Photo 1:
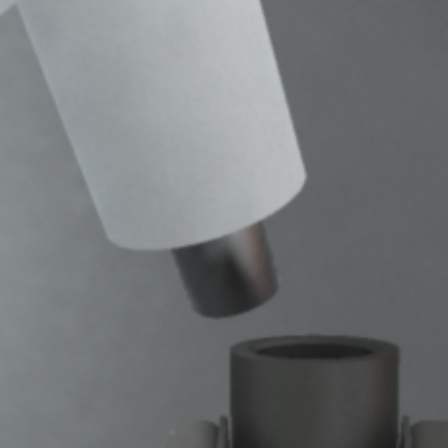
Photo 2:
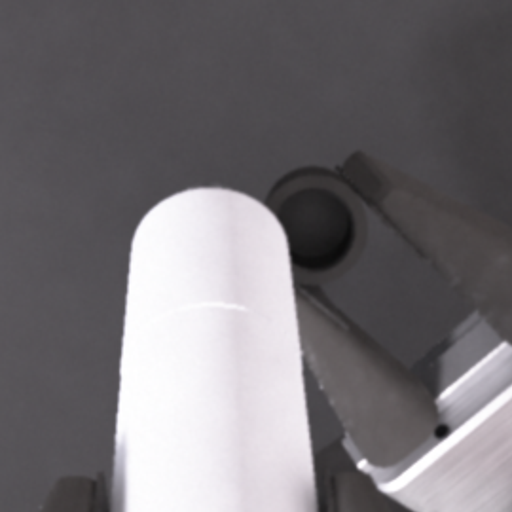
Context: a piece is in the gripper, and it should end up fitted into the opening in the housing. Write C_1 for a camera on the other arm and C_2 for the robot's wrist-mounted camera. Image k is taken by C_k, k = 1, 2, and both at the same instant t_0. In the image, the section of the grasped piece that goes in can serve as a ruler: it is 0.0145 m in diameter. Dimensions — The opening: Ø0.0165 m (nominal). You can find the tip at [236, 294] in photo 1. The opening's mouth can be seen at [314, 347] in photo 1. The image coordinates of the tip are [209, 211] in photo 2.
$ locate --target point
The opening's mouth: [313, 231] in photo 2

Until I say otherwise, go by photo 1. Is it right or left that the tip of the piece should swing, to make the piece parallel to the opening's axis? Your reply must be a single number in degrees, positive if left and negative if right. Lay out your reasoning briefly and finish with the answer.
Tip at [236, 294]
30 mm back along its center line: [176, 109]
If it were straight, that would be at [234, 95]
The difference has a component of 53.1 px left
At about 6.92 px/mm, that's 53.1 / 6.92 = 7.7 mm
Its back end leans asin(7.7 / 30) = 15° that way, so its tip points right
Answer: 15

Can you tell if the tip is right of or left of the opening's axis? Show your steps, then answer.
Tip at [236, 294], opening at [314, 347]
Gap along the axis ≈ 5.3 mm
Pushed straight in, it lands at [236, 328]
Its miss has a component of 77.3 px left
Scale that way ≈ 6.85 px/mm
Offset = 77.3 / 6.85 = 11.3 mm
Answer: Left

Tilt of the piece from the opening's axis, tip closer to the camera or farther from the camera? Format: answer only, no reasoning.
Farther

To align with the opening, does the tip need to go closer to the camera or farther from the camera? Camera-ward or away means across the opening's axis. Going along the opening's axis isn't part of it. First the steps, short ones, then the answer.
Tip at [236, 294], opening at [314, 347]
Gap along the axis ≈ 5.3 mm
Pushed straight in, it lands at [236, 328]
Its miss has a component of 20.2 px farther from the camera
Scale that way ≈ 1.06 px/mm
Offset = 20.2 / 1.06 = 19.1 mm
Answer: Closer
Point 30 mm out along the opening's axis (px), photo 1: [314, 122]
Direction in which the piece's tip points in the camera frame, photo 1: [0.24, 0.84, 0.48]
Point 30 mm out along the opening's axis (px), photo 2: [316, 255]
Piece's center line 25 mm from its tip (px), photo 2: [210, 284]
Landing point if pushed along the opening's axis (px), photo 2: [211, 208]

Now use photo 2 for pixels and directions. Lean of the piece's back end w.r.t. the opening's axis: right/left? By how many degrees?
5° right

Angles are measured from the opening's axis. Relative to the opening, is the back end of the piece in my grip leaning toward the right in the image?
Yes

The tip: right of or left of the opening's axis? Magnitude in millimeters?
21.7 mm left

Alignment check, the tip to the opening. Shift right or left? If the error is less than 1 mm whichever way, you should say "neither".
Right
